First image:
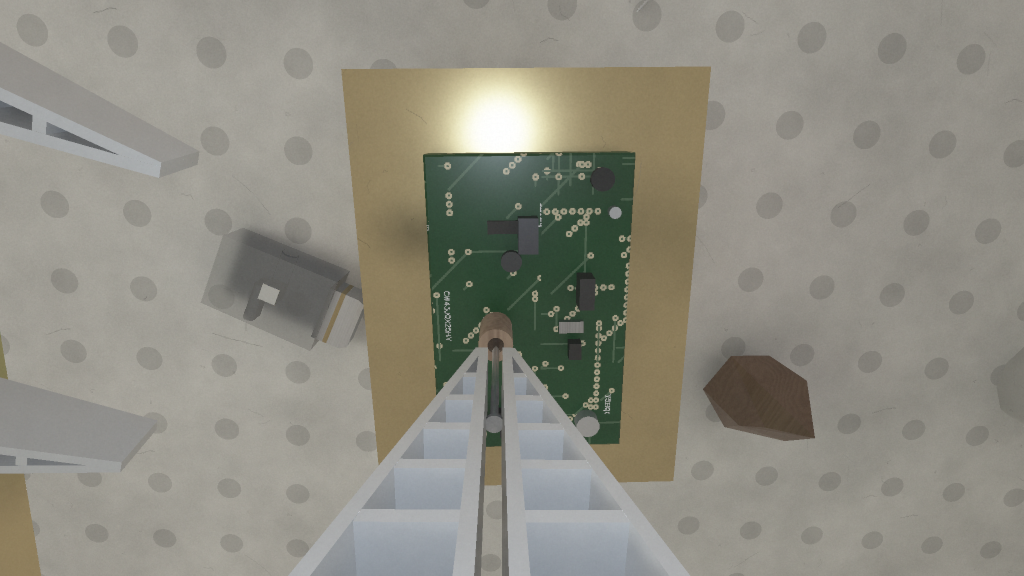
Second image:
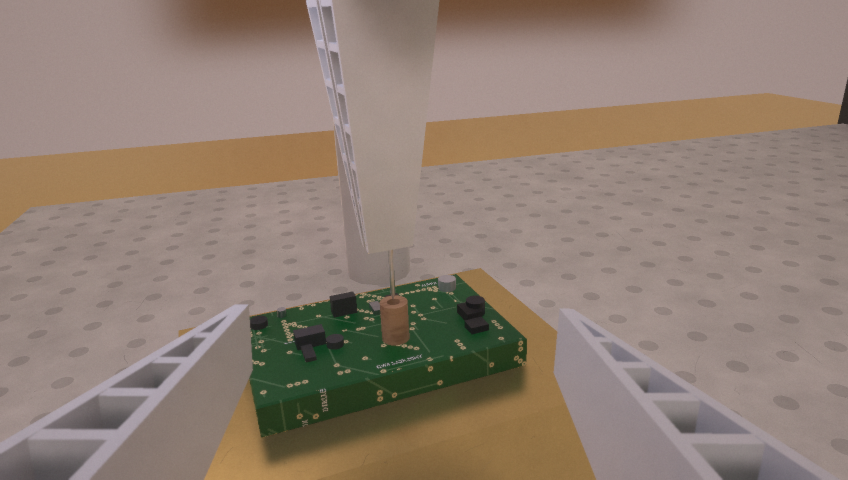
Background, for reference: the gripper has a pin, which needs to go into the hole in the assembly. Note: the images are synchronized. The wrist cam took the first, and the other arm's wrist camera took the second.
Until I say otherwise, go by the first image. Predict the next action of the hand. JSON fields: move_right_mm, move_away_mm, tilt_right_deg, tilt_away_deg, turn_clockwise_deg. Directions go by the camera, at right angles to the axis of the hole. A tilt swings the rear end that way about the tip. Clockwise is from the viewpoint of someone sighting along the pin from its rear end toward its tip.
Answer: {"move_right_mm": -0.1, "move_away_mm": 0.1, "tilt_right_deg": 0, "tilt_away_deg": -1, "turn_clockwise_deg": 0}
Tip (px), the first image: (496, 346)
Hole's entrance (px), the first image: (495, 345)
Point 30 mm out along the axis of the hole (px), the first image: (495, 395)
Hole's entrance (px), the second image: (393, 301)
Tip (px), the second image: (393, 299)
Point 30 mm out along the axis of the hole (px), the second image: (388, 223)
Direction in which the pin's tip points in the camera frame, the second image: [0.03, 0.93, 0.37]
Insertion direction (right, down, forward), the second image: [0.04, 0.93, 0.37]
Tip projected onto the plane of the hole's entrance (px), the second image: (393, 301)
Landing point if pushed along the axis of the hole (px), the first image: (496, 345)
